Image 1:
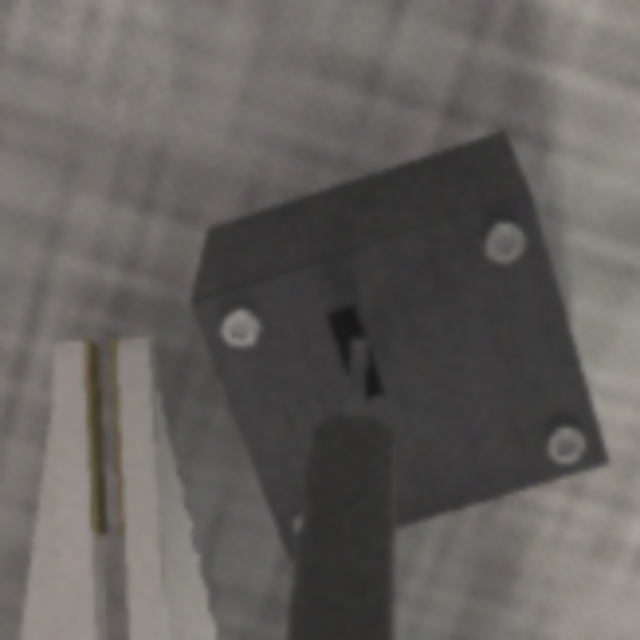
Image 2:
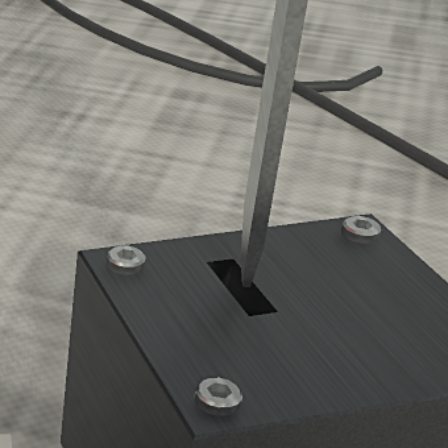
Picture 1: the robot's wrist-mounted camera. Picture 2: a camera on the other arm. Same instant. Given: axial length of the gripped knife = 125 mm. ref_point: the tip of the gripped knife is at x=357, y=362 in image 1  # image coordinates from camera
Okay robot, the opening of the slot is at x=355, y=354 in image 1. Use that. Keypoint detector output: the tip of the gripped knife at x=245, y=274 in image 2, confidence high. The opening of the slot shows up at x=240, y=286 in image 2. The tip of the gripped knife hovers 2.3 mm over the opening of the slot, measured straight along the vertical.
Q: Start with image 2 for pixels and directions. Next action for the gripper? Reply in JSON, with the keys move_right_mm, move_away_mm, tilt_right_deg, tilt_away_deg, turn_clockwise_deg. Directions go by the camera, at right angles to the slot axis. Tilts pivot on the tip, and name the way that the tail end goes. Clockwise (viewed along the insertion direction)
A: {"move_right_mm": -0.2, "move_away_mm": 0.4, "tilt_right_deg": 2, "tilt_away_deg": -1, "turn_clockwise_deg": -24}
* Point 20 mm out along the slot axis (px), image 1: x=357, y=403
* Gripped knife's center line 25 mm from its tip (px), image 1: x=352, y=422
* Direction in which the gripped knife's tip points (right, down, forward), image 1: [0.02, -0.40, 0.92]
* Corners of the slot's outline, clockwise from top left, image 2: x=206, y=262, x=233, y=258, x=278, y=312, x=248, y=316
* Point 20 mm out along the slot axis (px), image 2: x=268, y=158
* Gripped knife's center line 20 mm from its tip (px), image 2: x=267, y=141
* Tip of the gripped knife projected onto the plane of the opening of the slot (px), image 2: x=242, y=288
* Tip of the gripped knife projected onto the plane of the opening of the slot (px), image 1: x=356, y=357
